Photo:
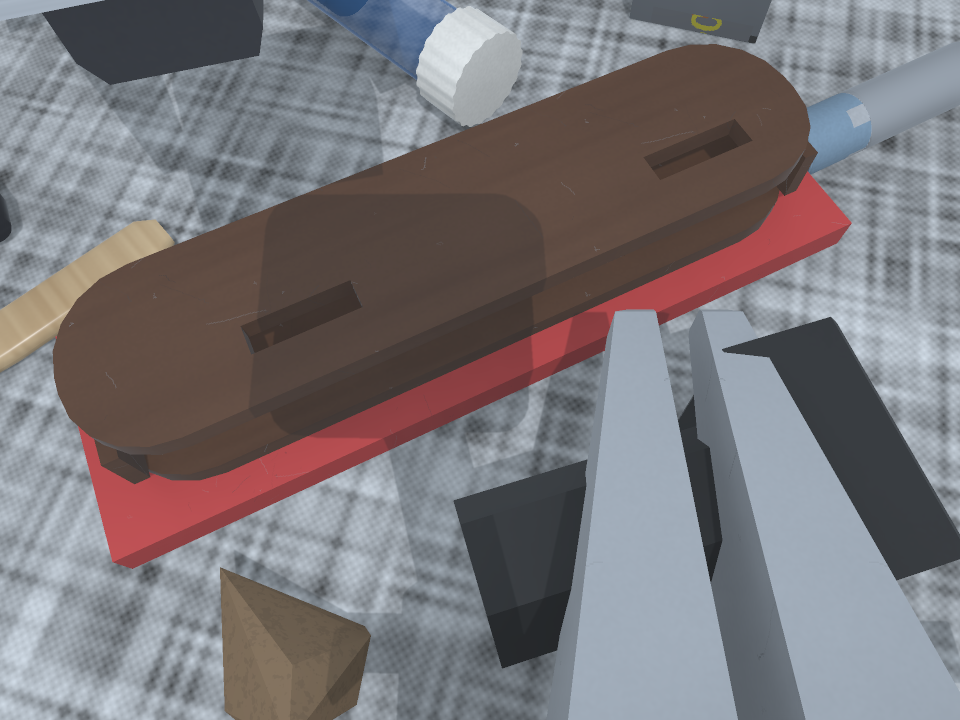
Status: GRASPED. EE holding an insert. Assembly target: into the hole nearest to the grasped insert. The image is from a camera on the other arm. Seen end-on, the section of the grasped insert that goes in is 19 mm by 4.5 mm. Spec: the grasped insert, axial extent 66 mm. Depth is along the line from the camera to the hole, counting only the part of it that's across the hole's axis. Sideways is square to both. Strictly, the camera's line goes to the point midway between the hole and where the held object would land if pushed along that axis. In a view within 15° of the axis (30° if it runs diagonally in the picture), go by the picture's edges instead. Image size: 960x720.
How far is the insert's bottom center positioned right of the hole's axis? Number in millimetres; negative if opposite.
2.3
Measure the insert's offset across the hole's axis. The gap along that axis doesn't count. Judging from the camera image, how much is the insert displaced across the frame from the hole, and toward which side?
2.3 mm toward the right
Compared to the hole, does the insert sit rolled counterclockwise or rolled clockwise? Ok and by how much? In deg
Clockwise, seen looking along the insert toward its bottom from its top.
Clockwise, 17 degrees
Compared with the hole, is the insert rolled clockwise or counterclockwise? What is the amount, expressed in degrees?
Clockwise, 17 degrees
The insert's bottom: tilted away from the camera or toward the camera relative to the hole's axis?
Toward
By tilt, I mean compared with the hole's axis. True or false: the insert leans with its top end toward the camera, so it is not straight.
False
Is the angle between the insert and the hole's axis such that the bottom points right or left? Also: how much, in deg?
Right, 1 degree
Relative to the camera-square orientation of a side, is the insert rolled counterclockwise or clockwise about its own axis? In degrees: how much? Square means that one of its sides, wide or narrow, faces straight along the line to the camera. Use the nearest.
Clockwise, 20 degrees
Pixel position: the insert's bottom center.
x=185, y=59
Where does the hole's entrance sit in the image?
x=301, y=316
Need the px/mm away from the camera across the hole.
4.9
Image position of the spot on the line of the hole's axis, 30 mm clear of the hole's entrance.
x=245, y=213
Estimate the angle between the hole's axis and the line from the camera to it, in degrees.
32 degrees
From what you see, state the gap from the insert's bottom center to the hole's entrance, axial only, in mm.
56.2 mm
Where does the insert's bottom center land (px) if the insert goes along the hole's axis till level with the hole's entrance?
x=315, y=314
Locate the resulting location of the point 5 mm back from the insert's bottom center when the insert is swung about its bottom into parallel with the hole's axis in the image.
x=165, y=18
